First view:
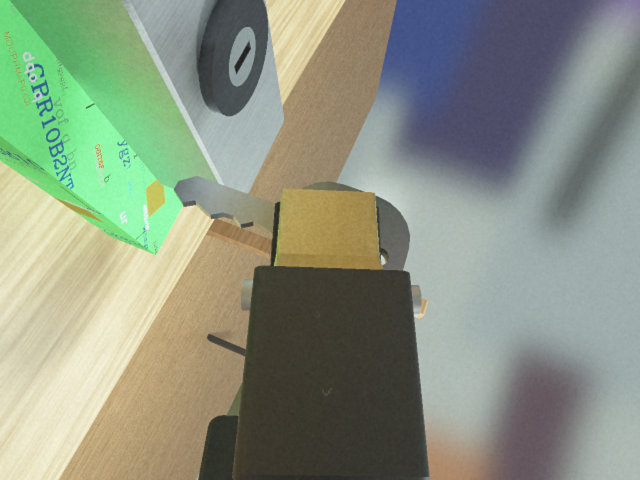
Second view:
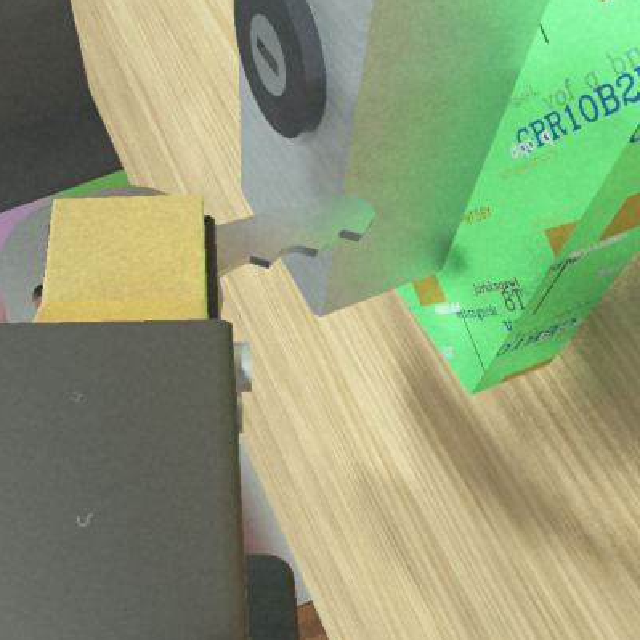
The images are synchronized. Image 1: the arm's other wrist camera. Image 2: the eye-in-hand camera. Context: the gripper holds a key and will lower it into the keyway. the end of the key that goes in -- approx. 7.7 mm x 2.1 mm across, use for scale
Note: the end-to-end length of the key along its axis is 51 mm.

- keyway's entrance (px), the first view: (242, 57)
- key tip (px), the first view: (176, 187)
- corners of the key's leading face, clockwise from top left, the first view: (178, 180), (180, 186), (175, 194), (173, 189)
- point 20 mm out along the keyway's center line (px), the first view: (319, 83)
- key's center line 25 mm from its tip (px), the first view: (285, 226)
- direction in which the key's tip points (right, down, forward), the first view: [-0.94, -0.33, 0.03]
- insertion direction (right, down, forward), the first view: [-0.93, -0.36, 0.11]
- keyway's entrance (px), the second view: (267, 56)
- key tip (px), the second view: (370, 212)
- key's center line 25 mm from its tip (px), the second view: (198, 259)
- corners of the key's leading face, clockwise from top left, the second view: (368, 201), (375, 215), (371, 223), (364, 210)
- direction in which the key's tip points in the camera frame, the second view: [0.96, -0.27, 0.11]
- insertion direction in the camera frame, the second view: [0.94, -0.34, 0.07]
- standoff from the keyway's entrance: 1.6 mm
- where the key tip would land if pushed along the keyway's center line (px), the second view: (380, 208)
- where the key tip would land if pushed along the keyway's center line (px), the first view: (170, 185)
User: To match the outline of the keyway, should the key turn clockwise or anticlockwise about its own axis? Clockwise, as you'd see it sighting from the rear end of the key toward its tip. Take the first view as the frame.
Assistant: anticlockwise
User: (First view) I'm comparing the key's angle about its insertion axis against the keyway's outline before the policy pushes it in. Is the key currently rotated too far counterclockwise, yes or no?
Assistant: No.
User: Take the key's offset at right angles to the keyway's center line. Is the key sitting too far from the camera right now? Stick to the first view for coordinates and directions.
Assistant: No
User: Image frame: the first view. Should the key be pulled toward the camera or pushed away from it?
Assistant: pushed
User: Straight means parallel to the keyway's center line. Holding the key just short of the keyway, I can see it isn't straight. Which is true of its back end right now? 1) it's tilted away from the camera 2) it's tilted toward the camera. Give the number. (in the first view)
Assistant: 1
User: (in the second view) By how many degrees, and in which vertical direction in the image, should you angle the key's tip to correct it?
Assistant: 4.9° up
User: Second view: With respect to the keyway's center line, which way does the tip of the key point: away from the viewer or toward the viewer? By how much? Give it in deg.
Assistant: 1.2° away
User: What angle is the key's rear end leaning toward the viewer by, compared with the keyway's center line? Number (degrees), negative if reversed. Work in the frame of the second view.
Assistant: +1.2
